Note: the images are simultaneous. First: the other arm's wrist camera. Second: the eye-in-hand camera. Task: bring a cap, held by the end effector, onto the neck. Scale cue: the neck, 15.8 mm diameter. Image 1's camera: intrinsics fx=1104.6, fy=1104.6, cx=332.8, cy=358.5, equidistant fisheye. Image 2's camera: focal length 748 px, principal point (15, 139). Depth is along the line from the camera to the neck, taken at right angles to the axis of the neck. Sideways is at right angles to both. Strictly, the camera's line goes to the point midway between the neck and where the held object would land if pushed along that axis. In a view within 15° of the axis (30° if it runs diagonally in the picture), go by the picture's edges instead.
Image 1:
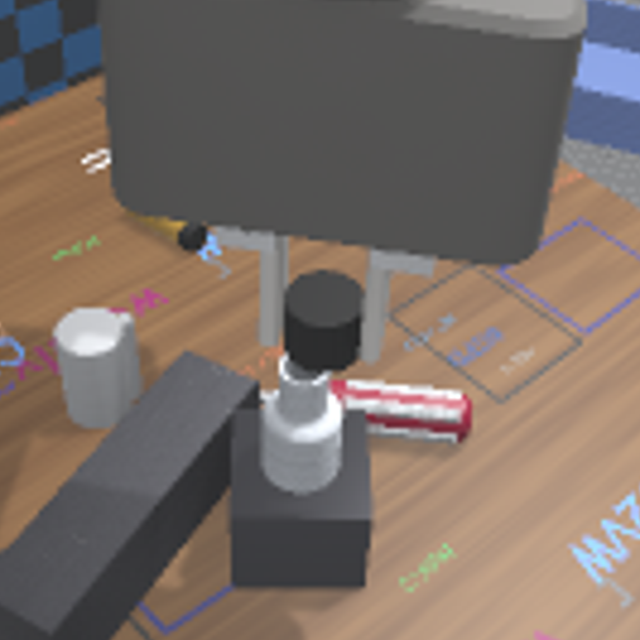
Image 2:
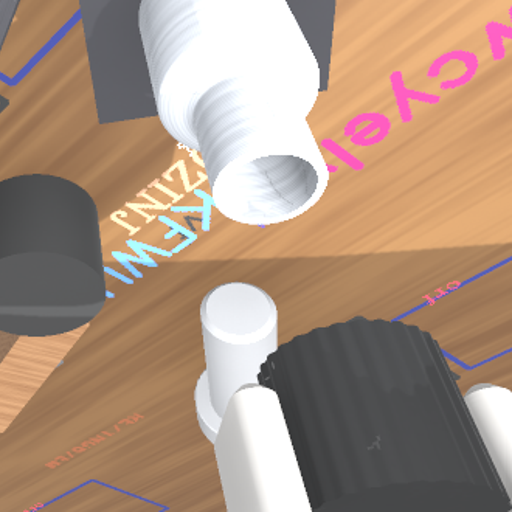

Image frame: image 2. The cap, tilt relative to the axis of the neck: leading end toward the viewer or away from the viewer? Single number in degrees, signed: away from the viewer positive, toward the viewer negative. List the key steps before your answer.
Leading end at (346, 368)
10 mm back along its center line: (373, 445)
If it were straight, that would be at (374, 443)
The difference has a component of 1.0 px away from the viewer
At about 3.9 px/mm, that's 1.0 / 3.9 = 0.3 mm
Its rear end leans asin(0.3 / 10) = 2° that way, so its leading end points toward the viewer
Answer: -2
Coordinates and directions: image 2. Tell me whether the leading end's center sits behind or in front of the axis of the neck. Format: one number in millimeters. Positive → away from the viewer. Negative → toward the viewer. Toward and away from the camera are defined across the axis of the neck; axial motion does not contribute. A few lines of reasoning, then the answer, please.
Image 2: leading end at (346, 368), neck at (270, 188)
Image 1: leading end at (322, 345), neck at (304, 366)
Let g be the gap along the axis, d the offset away from image 2's camera, and s the offset to the right in image 2
s ≈ 1.2 mm
In image 2 it looks 24.6 mm out along the axis: 0.74 g + 0.67 d - 0.01 s = 24.6
In image 1 it looks 6.2 mm out along the axis: 0.69 g - 0.69 d + 0.21 s = 6.2
Solving: g = 21.6 mm, d = 12.9 mm
Answer: 12.9
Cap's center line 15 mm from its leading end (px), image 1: (324, 307)
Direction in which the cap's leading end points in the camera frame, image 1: [-0.04, 0.68, 0.73]
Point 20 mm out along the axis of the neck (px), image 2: (312, 306)
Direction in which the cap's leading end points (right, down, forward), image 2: [0.01, -0.68, 0.73]
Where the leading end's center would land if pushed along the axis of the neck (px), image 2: (299, 241)
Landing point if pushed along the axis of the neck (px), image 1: (320, 396)
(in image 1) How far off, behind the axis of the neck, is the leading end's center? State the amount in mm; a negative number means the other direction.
-12.0
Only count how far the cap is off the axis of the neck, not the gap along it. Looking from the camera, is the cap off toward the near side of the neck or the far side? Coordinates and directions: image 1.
Near side
